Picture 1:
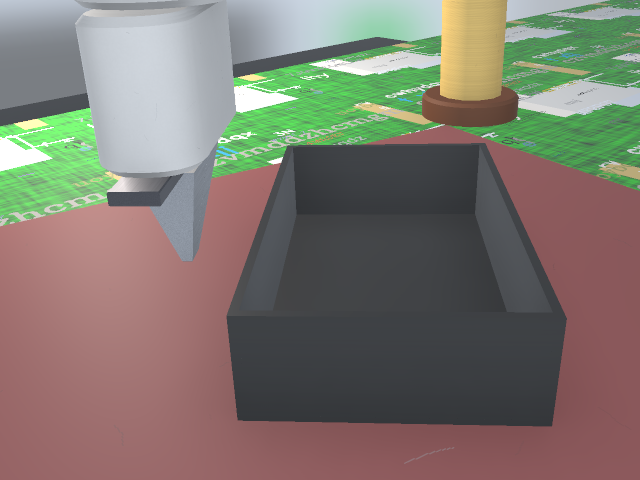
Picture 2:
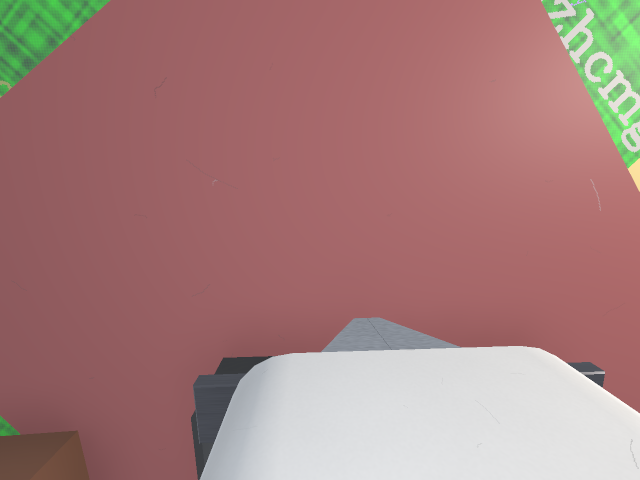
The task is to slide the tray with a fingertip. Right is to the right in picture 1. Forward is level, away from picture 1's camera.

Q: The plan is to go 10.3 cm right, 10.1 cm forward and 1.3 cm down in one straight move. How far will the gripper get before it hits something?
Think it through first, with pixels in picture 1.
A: Path of the gripper's tip: (190, 256) to (382, 198)
Height above the table: 3.0 cm to 1.6 cm
After 4.5 cm, a finger hits the tray at (270, 195).
Answer: About 4.5 cm
